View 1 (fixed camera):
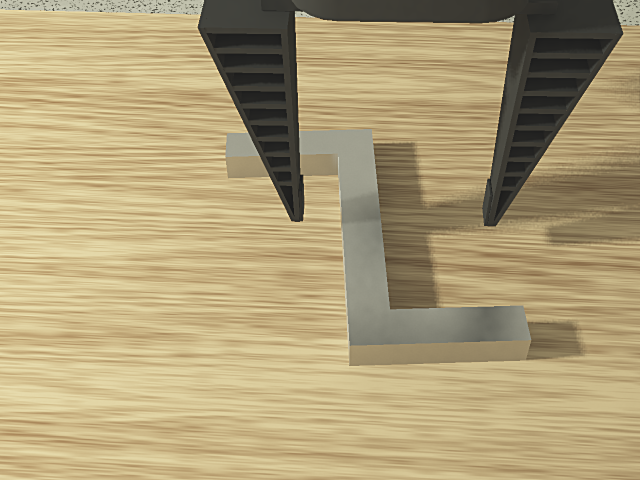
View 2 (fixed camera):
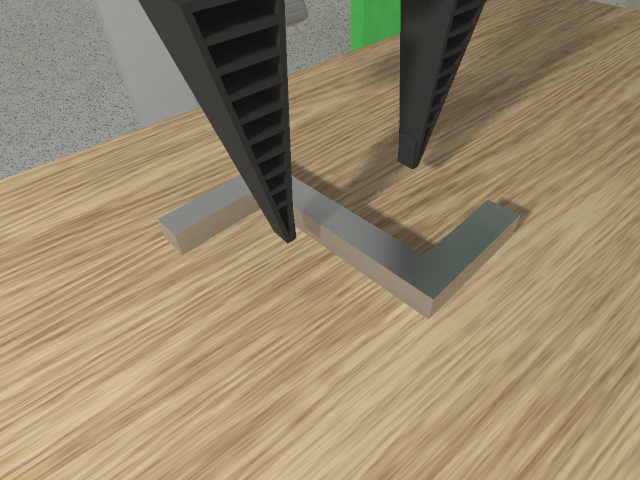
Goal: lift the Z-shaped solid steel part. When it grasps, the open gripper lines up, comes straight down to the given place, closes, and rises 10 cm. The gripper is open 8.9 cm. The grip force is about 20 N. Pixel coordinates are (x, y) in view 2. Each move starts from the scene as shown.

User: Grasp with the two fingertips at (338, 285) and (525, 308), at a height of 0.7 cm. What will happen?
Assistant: It slips out as the fingers close.

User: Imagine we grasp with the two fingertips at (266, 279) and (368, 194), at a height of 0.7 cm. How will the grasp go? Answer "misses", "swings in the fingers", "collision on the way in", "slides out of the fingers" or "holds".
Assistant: holds

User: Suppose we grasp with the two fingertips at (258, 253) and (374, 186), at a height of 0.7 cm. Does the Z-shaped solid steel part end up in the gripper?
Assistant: Yes

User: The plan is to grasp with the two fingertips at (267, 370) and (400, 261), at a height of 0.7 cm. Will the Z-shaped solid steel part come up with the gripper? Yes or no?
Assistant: No

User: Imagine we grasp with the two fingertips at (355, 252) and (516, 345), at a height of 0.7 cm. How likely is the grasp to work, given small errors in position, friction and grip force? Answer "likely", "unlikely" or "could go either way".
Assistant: unlikely

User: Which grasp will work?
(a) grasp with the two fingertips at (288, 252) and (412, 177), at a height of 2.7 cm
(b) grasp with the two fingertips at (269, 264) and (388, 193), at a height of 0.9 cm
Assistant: (b)
